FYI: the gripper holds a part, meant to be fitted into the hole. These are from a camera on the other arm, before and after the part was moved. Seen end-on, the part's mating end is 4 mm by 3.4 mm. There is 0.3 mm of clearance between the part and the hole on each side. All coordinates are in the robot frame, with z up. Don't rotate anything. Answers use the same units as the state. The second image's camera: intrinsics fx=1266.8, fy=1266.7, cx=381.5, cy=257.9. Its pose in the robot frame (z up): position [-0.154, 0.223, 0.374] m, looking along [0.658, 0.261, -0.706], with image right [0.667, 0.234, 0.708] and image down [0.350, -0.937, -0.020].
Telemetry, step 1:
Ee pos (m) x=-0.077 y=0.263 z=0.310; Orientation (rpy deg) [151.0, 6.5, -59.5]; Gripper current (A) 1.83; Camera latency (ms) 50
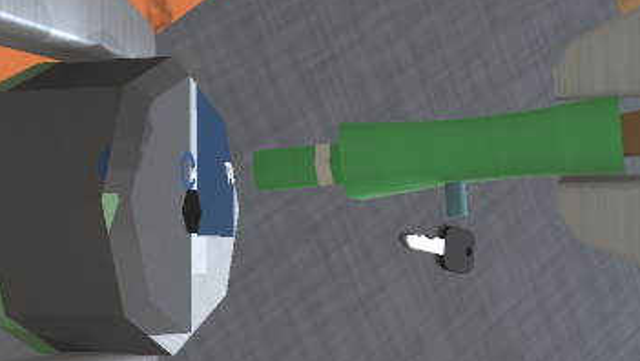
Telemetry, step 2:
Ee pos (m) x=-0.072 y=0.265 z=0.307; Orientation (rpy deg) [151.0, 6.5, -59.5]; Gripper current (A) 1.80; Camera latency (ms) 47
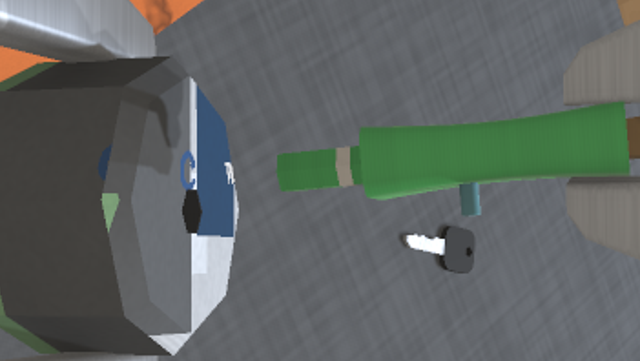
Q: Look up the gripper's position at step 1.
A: x=-0.077 y=0.263 z=0.310

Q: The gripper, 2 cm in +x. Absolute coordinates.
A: x=-0.052 y=0.265 z=0.307

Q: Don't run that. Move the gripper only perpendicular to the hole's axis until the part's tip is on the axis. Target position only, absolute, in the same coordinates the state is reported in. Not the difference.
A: x=-0.071 y=0.262 z=0.307
